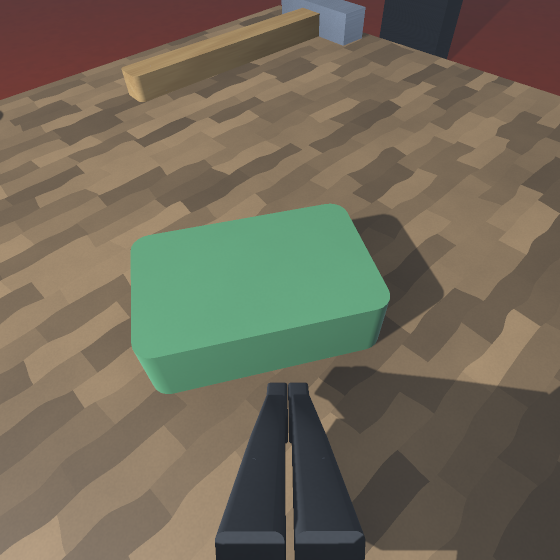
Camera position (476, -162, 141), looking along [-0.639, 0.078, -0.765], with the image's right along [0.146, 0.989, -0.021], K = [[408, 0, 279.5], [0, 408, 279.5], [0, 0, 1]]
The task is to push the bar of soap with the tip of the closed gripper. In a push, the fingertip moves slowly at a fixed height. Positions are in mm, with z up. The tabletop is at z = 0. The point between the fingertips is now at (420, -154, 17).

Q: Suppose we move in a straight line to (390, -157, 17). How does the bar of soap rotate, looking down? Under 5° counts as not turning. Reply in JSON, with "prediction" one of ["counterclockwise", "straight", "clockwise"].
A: {"prediction": "straight"}

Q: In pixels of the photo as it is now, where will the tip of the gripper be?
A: (266, 319)

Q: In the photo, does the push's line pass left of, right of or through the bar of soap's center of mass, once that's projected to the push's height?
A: Through it

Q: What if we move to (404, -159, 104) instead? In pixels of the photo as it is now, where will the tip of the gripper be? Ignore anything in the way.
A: (246, 112)

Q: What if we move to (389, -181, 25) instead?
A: (197, 311)
